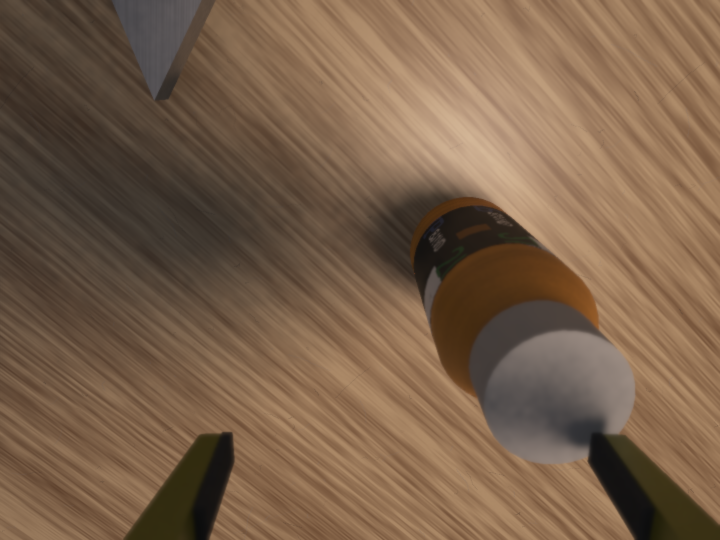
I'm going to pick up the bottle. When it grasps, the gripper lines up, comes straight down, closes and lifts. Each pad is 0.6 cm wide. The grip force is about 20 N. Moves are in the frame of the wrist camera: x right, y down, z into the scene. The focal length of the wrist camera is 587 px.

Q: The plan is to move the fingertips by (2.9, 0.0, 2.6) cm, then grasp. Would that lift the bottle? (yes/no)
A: no
